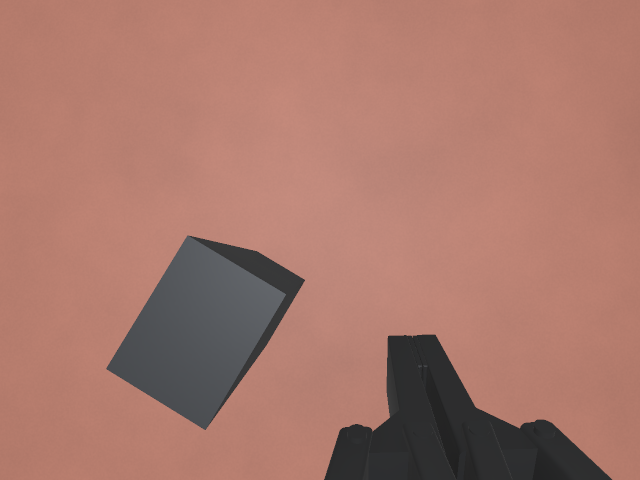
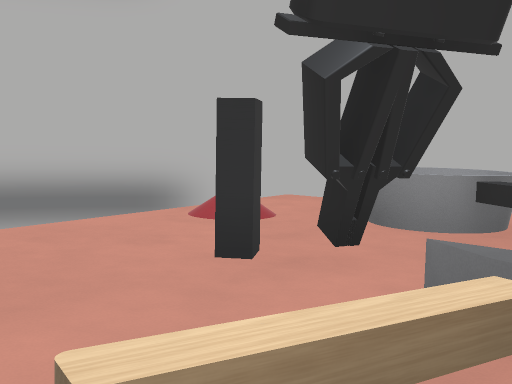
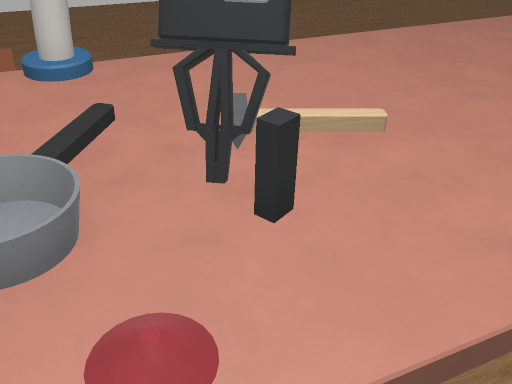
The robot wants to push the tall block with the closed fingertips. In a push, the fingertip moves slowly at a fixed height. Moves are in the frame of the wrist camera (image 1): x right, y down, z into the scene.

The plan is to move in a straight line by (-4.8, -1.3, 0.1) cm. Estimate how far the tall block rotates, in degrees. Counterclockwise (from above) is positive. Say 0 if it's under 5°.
-15
